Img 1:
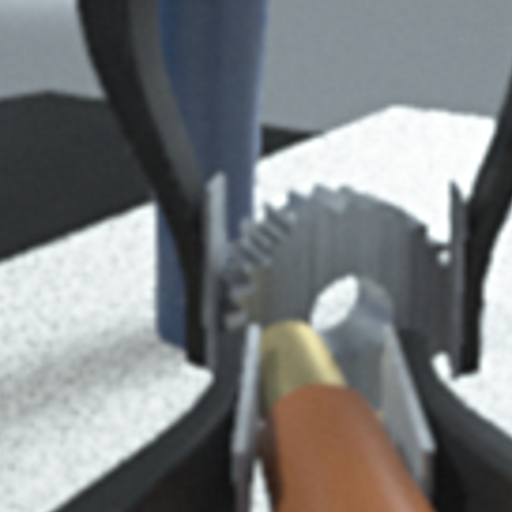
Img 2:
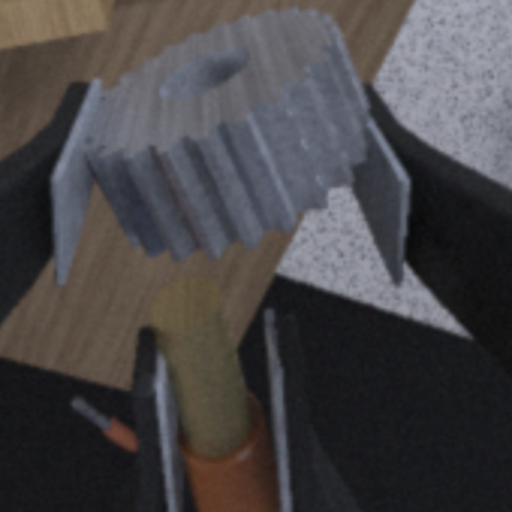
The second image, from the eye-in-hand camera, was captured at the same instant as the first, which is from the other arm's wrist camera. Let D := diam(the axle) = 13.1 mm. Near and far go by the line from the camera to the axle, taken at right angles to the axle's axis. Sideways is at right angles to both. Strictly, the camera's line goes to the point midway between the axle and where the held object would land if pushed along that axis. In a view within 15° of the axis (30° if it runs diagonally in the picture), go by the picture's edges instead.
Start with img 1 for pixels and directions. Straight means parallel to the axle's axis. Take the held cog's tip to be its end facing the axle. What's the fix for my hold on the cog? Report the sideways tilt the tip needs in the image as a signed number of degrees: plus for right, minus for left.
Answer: -8.3°
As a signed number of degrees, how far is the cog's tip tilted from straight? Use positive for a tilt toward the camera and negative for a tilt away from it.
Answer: -4.3°
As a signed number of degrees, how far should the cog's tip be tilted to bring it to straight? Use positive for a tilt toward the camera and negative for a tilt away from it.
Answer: +4.3°
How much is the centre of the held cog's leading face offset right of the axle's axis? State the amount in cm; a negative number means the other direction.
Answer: +1.3
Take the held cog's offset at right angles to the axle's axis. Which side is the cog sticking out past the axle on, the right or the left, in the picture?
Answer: right
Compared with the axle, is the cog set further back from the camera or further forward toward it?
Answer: Further back
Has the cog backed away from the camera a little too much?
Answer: Yes
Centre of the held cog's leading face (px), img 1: (353, 319)
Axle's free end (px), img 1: (286, 360)
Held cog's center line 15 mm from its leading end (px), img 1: (324, 295)
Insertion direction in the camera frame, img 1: [0.17, 0.18, -0.97]
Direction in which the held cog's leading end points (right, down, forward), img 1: [0.33, 0.17, -0.93]
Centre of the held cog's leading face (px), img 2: (244, 161)
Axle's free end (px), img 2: (184, 302)
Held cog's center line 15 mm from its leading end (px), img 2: (210, 86)
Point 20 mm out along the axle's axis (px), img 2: (156, 202)
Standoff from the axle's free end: 2.2 cm
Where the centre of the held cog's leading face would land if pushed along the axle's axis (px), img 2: (272, 273)
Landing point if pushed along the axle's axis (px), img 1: (385, 368)
